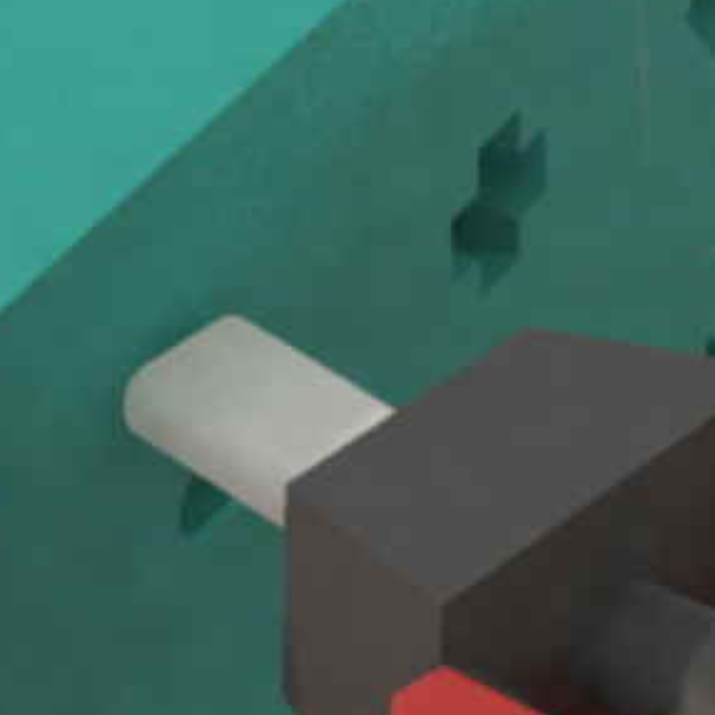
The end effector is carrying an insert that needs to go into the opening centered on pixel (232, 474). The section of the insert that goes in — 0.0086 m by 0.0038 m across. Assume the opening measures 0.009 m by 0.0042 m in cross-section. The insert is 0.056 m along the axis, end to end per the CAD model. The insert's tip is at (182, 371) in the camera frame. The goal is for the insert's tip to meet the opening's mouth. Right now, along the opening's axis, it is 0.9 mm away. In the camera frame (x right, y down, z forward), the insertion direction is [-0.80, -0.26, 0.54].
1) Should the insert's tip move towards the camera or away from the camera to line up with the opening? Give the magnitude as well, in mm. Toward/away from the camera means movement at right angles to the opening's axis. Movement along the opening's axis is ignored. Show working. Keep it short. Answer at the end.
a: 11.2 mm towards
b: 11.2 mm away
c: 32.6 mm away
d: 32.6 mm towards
Tip at (182, 371), opening at (232, 474)
Gap along the axis ≈ 0.9 mm
Pushed straight in, it lands at (168, 365)
Its miss has a component of 99.7 px towards the camera
Scale that way ≈ 8.9 px/mm
Offset = 99.7 / 8.9 = 11.2 mm
Final answer: b
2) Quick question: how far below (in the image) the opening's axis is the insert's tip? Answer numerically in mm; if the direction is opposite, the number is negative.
-3.9
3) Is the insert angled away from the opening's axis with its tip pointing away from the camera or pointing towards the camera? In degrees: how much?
Away, 7 degrees
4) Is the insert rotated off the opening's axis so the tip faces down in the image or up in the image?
Up
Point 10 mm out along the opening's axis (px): (398, 541)
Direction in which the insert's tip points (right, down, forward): [-0.67, -0.37, 0.64]
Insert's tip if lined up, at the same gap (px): (247, 480)
